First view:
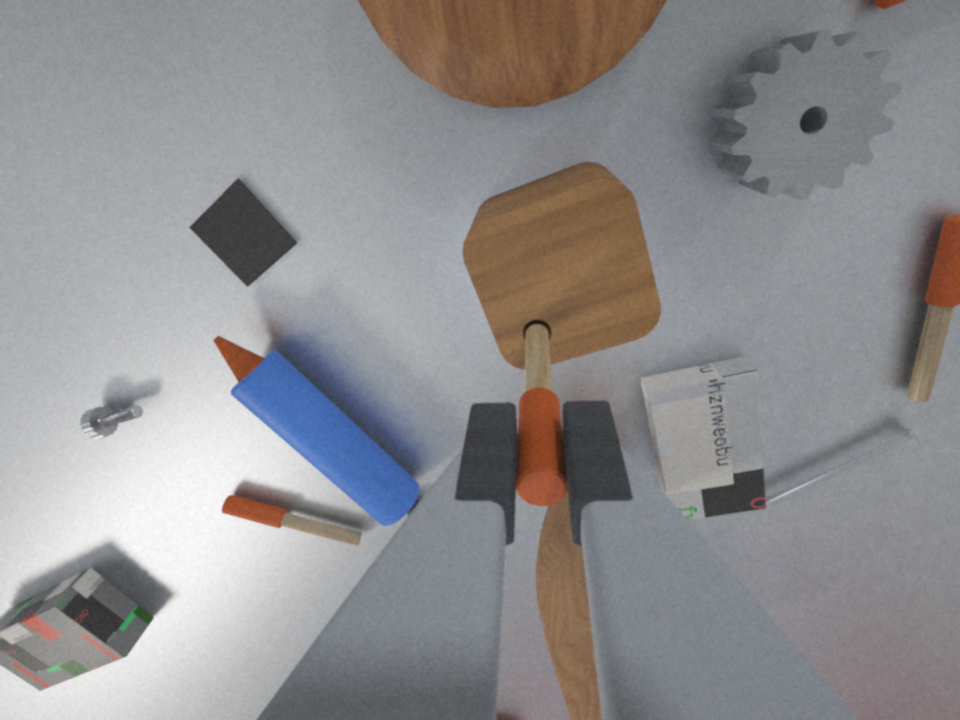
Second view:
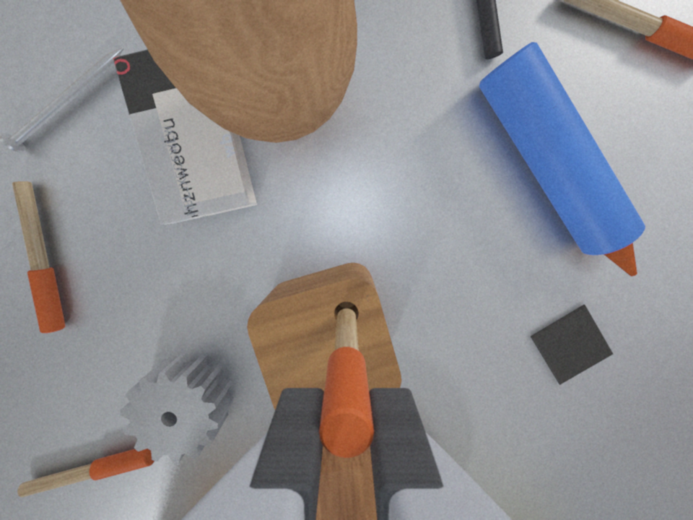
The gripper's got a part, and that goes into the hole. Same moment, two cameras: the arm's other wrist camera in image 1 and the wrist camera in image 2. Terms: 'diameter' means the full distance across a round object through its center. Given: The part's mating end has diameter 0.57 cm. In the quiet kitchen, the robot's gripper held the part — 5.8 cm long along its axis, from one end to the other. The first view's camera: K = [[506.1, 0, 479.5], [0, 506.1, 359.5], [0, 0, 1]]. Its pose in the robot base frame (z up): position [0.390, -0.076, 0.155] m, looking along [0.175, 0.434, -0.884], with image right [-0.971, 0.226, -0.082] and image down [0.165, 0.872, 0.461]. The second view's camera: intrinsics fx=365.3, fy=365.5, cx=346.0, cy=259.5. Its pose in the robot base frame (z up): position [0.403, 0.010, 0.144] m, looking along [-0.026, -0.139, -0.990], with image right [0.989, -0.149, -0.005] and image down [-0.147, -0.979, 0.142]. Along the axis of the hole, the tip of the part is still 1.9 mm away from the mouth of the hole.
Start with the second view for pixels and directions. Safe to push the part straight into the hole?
Yes. It's lined up and straight, so slide it straight in.
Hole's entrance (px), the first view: [537, 333]
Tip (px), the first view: [536, 333]
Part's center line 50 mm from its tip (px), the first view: [540, 455]
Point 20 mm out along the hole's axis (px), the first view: [538, 369]
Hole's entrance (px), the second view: [346, 313]
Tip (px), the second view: [346, 317]
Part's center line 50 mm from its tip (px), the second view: [346, 405]
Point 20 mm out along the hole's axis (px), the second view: [345, 335]
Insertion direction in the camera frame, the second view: [0.01, -0.14, 0.99]
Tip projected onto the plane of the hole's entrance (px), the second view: [346, 315]
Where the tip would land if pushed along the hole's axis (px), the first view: [536, 330]
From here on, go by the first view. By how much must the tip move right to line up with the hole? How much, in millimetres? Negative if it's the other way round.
0.0
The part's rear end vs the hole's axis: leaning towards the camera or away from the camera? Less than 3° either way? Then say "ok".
ok
